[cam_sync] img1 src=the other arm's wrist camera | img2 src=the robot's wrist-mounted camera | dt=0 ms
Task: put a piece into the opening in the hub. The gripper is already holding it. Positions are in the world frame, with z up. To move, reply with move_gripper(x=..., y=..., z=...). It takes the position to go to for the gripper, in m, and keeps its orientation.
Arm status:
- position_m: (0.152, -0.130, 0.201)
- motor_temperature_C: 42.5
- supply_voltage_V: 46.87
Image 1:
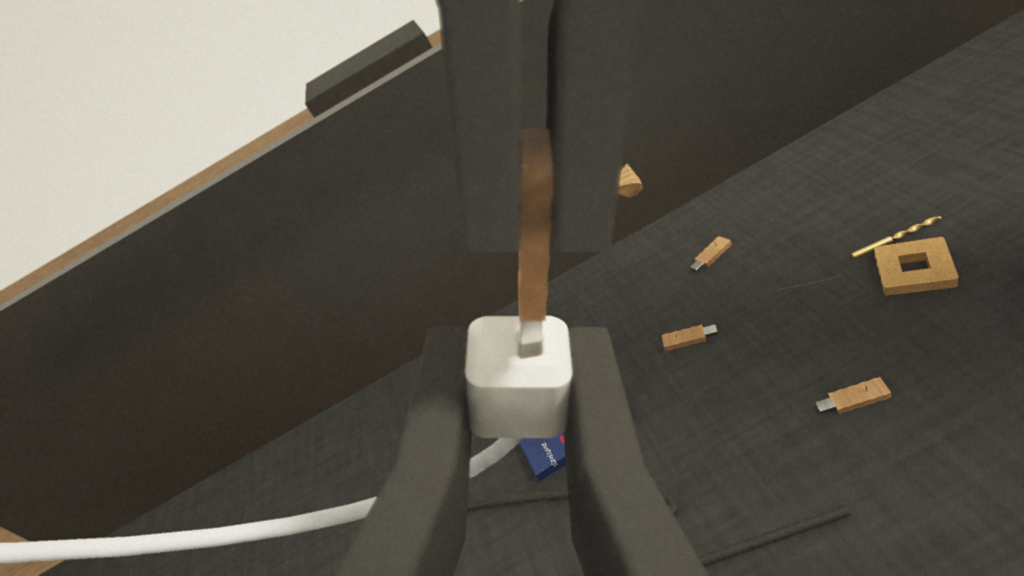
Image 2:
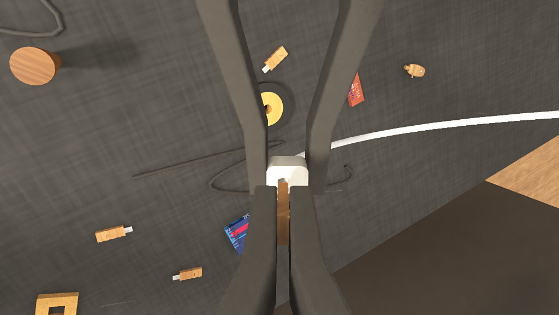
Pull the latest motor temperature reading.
42.5 C
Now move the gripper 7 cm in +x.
move_gripper(x=0.222, y=-0.130, z=0.201)
